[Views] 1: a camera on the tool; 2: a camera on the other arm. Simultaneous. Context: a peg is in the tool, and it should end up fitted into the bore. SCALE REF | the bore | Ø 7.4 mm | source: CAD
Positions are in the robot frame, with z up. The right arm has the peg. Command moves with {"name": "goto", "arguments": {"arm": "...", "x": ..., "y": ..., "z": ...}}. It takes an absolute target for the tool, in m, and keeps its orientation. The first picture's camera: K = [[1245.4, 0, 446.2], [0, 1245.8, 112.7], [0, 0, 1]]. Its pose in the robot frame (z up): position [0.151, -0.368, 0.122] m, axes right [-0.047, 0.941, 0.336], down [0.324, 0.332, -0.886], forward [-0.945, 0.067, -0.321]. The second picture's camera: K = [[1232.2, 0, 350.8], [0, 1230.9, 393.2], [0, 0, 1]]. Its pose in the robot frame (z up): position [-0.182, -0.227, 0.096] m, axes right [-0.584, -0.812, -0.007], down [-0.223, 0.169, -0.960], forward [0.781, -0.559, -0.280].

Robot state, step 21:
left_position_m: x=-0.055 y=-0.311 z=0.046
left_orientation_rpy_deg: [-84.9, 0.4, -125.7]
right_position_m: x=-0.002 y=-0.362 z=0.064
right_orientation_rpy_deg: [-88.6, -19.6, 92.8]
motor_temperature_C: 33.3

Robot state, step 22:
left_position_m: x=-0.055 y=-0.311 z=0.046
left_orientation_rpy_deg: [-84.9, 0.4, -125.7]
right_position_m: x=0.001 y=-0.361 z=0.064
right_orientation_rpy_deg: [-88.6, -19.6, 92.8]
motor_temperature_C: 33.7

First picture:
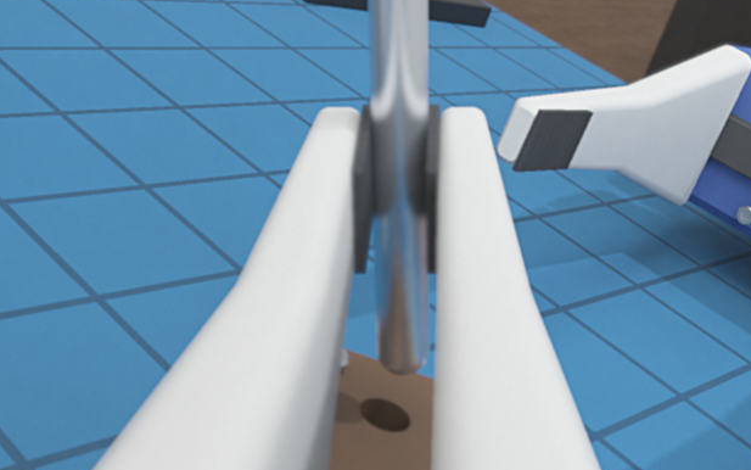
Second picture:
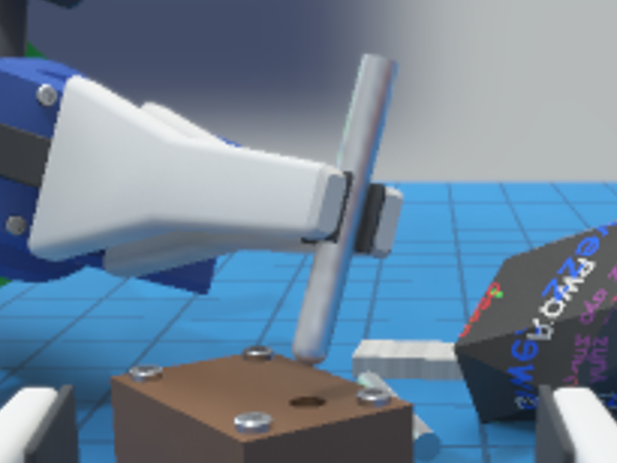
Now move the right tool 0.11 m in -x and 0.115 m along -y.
{"name": "goto", "arguments": {"arm": "right", "x": -0.109, "y": -0.476, "z": 0.064}}
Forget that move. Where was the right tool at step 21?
x=-0.002 y=-0.362 z=0.064
